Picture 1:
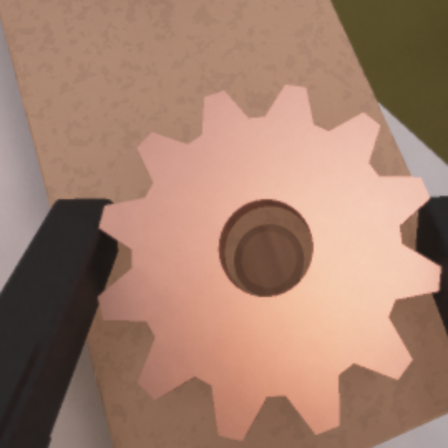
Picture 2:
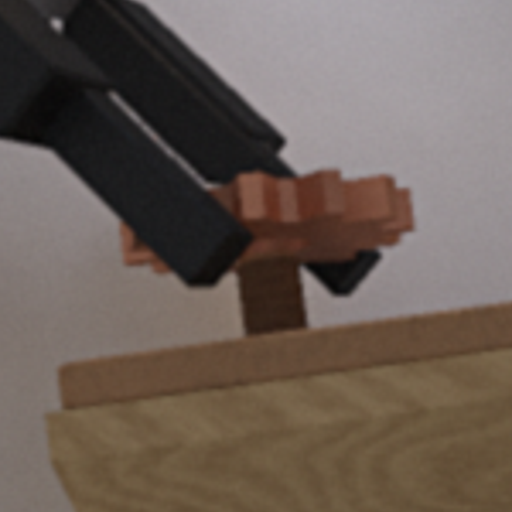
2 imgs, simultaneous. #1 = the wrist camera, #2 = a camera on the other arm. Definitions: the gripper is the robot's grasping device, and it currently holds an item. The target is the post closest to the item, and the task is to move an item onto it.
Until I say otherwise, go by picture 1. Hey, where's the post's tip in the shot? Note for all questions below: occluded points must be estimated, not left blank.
(268, 259)

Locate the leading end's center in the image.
(269, 251)

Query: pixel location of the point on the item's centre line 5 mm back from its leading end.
(267, 248)

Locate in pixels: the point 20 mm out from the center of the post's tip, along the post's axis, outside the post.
(265, 248)

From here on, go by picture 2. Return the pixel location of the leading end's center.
(270, 246)

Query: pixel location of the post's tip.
(266, 255)

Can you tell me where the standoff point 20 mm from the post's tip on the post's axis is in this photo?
(254, 160)

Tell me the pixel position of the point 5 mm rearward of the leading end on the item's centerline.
(268, 223)

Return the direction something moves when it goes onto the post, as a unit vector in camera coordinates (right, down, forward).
[0.14, 0.99, -0.09]

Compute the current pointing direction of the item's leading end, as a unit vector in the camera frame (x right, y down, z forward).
[0.13, 0.98, -0.13]

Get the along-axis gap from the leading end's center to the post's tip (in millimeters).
1

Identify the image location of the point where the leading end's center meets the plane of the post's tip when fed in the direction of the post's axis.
(271, 253)

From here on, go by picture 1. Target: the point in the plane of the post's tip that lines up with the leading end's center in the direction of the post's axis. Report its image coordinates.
(269, 252)

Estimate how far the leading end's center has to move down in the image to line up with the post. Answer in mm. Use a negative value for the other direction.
1

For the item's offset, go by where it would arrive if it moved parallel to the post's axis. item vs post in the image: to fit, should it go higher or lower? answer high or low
low

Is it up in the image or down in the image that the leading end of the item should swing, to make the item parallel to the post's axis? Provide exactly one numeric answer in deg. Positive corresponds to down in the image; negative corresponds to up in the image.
0

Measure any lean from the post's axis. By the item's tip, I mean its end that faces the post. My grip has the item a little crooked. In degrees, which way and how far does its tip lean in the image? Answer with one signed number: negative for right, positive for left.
-3°
